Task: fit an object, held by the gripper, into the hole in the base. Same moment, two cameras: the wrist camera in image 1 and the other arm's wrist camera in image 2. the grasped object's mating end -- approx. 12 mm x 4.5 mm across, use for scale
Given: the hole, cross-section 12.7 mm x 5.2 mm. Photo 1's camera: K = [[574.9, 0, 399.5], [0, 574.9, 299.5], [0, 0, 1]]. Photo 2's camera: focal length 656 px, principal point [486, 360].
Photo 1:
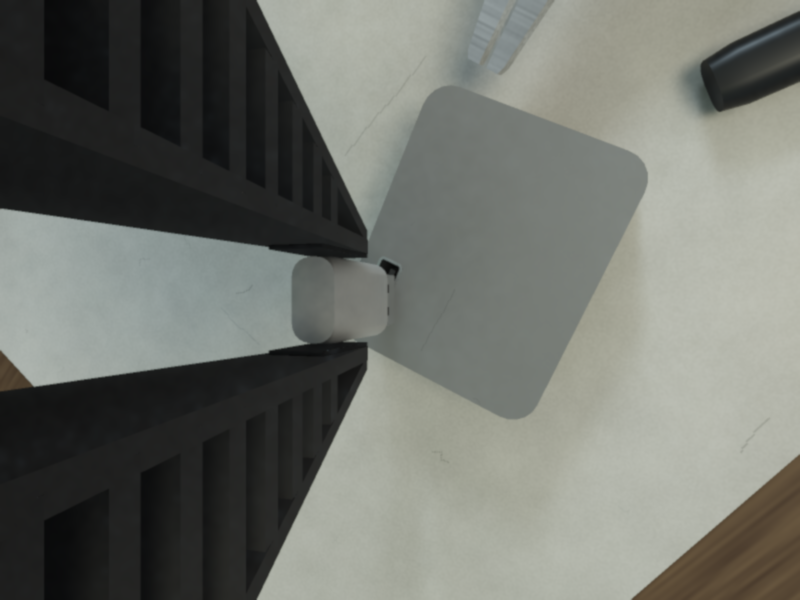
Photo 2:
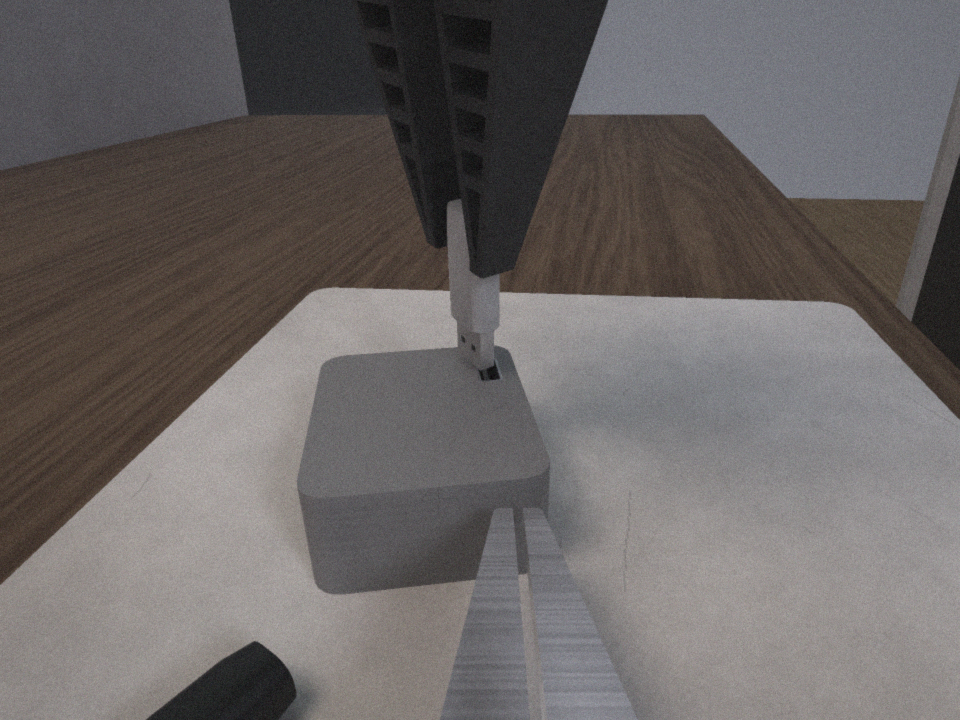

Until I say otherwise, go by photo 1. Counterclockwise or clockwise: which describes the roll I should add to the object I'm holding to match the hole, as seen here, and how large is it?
Clockwise, 25°.

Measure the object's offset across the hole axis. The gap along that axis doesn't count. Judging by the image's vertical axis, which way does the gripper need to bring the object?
Up

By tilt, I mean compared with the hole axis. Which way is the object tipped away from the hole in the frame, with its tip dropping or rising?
dropping

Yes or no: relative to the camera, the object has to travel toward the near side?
No

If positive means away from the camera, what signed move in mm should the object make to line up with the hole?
+1.1 mm

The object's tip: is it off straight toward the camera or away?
Away, by 4°.
